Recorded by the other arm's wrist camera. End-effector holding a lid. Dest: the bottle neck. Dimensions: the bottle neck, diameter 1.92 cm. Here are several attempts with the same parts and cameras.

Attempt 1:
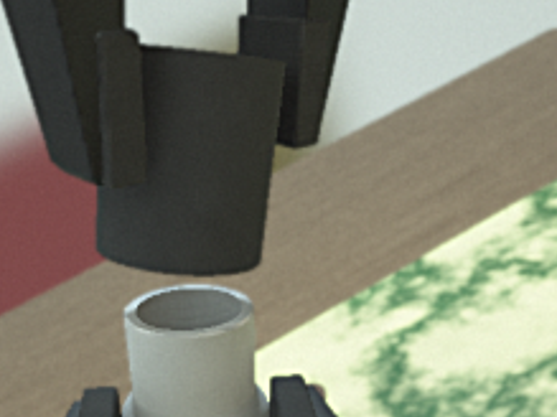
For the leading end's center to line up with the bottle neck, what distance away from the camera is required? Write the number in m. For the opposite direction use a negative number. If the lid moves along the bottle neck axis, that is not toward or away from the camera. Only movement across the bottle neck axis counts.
-0.001
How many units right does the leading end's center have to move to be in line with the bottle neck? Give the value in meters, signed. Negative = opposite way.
+0.001

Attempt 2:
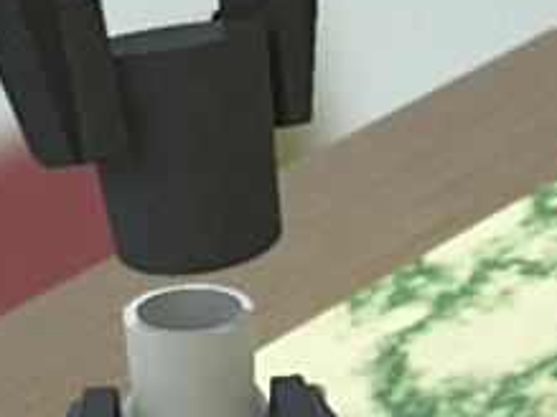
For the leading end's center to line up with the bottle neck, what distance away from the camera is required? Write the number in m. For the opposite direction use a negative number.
-0.001
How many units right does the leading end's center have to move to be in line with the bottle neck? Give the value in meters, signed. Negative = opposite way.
-0.002

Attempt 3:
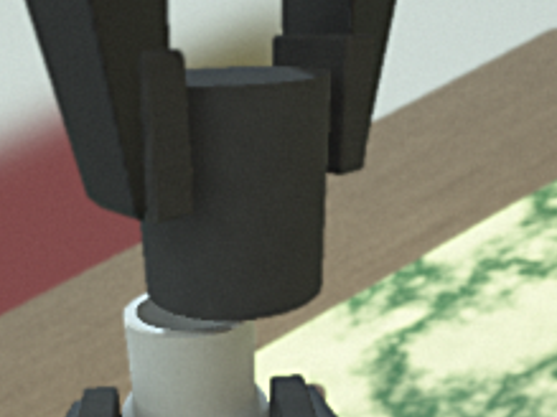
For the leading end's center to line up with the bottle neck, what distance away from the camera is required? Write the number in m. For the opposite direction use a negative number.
+0.006
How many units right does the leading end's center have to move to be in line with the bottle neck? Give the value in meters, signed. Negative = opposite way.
-0.006

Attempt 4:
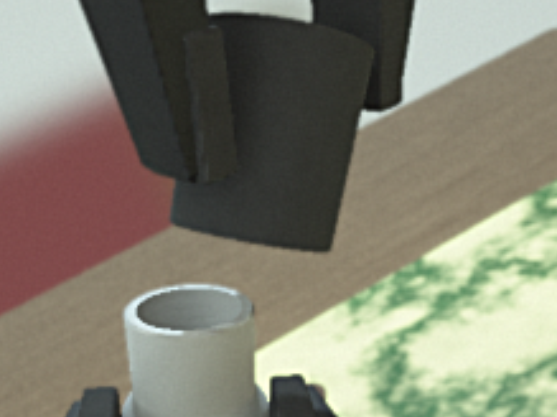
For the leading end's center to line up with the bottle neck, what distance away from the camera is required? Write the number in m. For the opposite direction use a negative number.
-0.003
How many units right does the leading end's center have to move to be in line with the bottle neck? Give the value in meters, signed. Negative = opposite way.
-0.009

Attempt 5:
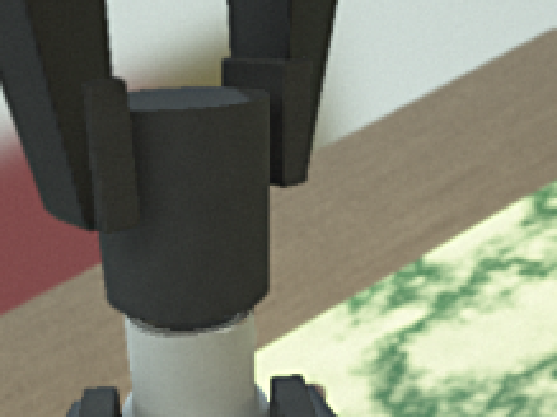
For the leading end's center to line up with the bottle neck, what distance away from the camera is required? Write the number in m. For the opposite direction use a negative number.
0.000
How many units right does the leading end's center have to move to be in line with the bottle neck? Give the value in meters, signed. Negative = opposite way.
0.000

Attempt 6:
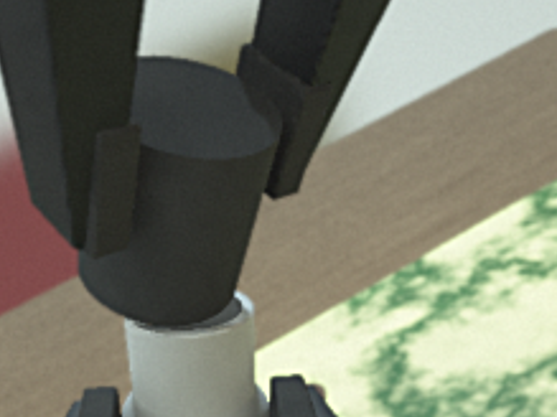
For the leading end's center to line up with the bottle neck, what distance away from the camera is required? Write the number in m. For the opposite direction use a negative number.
-0.003
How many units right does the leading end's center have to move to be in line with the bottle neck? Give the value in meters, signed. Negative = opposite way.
+0.004

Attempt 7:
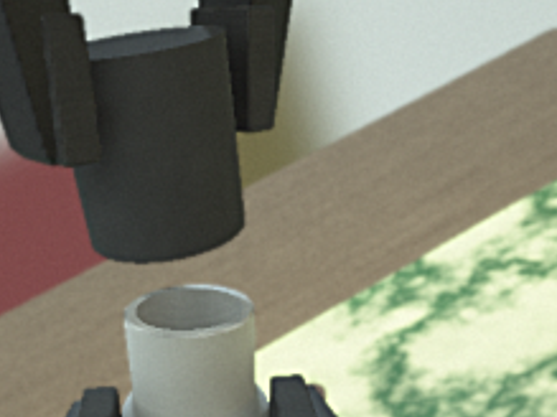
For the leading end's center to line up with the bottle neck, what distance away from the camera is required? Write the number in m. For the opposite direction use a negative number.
-0.009
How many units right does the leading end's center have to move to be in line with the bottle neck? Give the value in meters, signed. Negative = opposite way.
+0.002

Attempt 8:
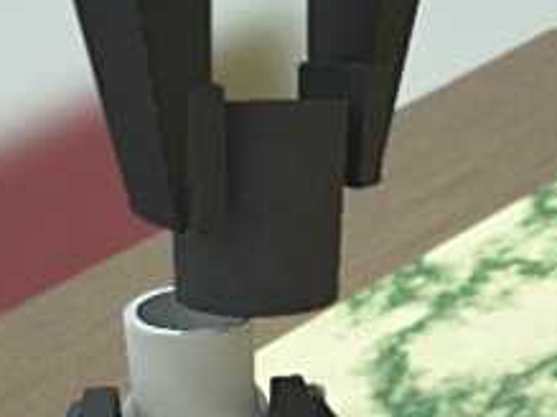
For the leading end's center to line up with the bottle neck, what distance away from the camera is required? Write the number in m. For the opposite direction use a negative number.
0.000
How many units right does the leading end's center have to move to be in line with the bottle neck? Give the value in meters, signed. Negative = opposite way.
-0.010
